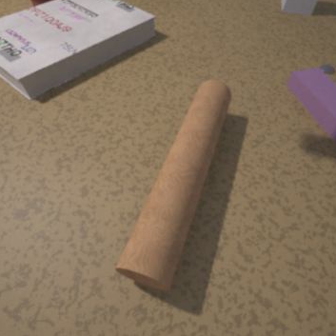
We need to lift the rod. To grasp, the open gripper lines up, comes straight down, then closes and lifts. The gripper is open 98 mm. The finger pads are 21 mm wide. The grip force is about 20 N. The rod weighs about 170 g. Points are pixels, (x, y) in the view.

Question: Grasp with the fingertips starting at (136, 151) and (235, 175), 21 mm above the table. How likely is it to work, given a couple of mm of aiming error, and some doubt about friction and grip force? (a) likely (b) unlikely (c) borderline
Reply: a
